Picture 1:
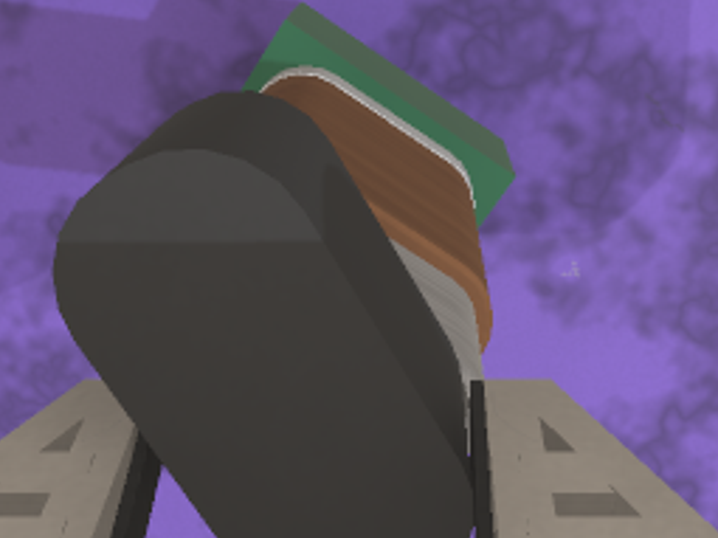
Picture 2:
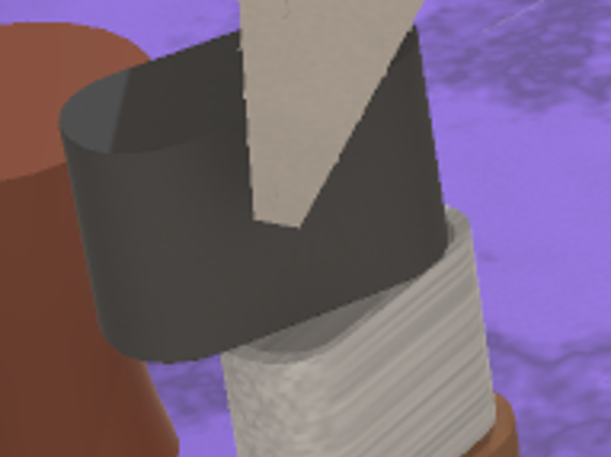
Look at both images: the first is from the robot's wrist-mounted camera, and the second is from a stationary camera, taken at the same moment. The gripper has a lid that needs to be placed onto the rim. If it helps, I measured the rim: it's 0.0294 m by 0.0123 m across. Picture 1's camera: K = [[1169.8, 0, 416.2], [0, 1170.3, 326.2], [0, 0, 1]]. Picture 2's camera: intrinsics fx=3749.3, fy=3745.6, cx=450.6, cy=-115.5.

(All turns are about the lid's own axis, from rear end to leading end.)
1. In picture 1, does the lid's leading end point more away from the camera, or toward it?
Away
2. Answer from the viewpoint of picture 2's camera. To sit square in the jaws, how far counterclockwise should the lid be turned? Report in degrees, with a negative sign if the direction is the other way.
-30
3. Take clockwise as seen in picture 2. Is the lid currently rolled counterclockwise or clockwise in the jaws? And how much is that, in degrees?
Counterclockwise, 30 deg
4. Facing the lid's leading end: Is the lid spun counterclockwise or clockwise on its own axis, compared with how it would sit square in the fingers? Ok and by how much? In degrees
Clockwise, 30 deg
